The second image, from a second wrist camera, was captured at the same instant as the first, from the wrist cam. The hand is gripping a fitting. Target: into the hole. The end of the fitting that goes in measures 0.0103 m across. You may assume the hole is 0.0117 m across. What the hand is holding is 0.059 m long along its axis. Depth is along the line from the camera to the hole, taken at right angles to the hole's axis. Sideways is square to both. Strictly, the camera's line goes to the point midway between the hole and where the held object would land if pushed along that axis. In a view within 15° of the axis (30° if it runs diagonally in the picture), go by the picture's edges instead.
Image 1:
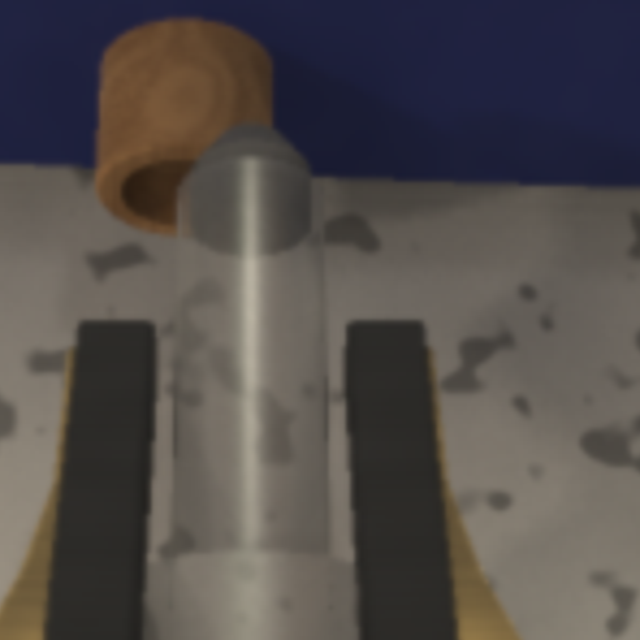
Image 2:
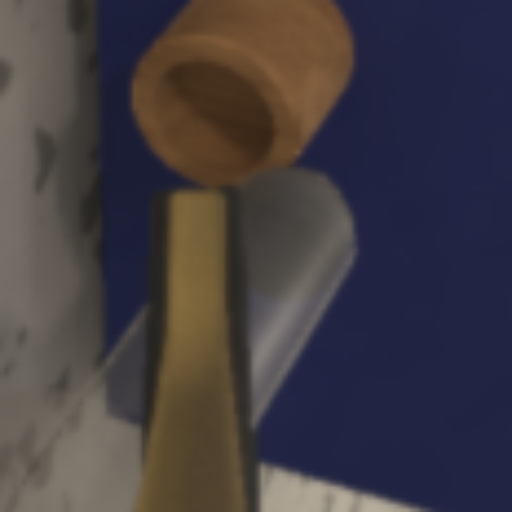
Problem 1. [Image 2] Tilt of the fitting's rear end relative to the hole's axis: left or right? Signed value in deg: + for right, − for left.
0
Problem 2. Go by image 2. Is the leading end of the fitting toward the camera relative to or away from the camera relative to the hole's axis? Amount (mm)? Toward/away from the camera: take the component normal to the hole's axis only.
away, 1 mm
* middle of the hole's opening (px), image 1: (184, 193)
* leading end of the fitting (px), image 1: (250, 139)
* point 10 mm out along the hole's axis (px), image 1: (182, 289)
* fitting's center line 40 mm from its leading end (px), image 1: (250, 570)
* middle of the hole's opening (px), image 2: (213, 117)
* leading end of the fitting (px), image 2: (311, 194)
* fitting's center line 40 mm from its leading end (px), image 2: (116, 491)
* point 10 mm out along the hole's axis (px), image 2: (166, 179)
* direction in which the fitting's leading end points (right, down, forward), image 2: [0.40, -0.46, 0.80]
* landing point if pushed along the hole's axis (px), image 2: (312, 193)
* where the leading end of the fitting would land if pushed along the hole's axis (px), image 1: (250, 138)
